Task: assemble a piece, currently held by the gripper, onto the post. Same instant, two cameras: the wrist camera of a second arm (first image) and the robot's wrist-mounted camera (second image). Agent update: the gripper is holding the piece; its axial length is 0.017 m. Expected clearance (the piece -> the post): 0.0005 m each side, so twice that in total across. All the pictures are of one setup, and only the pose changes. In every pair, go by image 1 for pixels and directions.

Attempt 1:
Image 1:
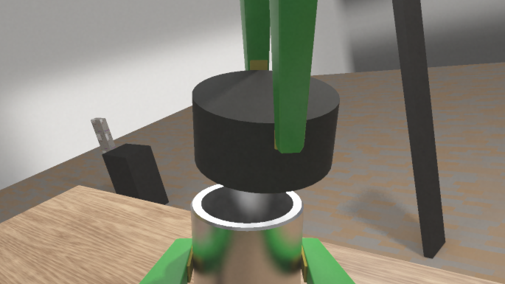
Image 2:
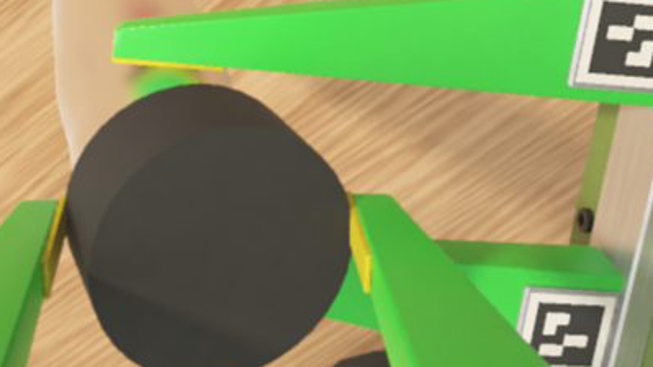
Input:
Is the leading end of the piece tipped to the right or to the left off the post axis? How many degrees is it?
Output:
left, 1.2 deg

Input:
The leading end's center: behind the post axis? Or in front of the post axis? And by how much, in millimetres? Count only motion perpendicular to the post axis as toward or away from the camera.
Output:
0 mm

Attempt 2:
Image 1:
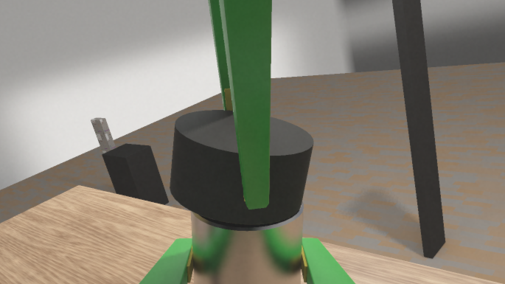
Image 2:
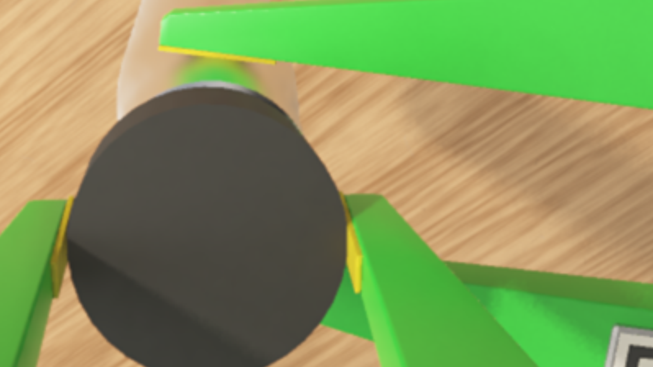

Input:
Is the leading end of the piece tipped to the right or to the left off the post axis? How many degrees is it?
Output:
left, 7.7 deg

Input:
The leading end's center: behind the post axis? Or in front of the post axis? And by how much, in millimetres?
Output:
behind, 1 mm

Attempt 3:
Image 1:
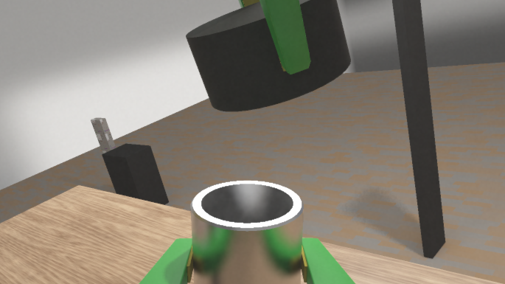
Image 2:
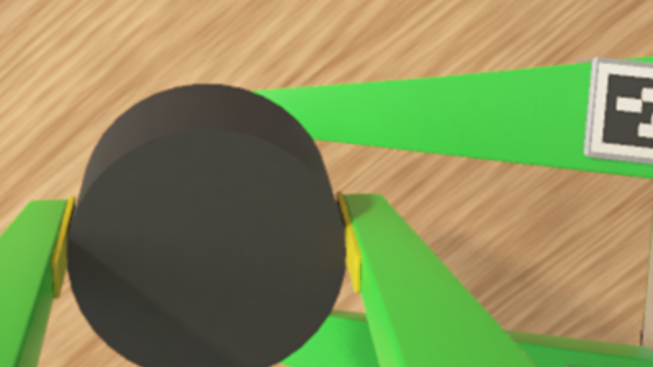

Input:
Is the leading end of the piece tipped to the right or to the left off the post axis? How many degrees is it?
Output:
right, 18.3 deg

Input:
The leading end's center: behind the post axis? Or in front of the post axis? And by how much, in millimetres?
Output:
behind, 1 mm

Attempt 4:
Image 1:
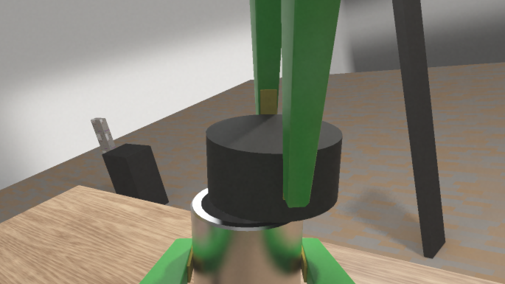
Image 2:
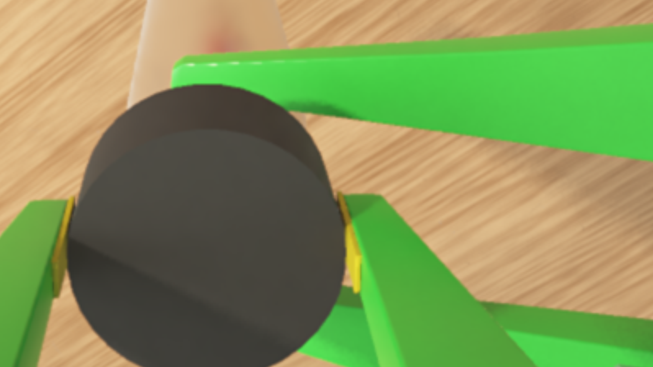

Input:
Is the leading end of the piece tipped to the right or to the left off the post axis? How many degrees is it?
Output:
0.0 deg

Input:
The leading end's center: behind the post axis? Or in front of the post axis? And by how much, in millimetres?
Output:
behind, 3 mm

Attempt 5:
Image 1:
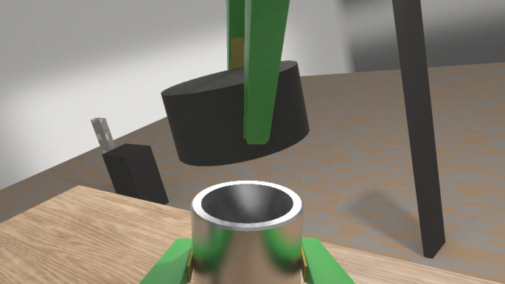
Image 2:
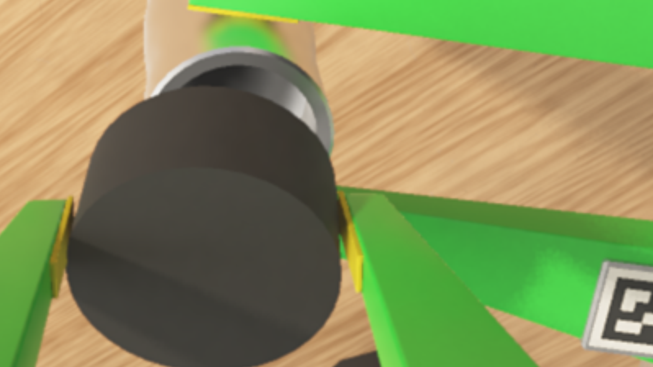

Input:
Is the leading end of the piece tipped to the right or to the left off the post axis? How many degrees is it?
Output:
right, 12.3 deg

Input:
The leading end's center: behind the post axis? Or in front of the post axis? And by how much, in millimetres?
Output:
behind, 4 mm
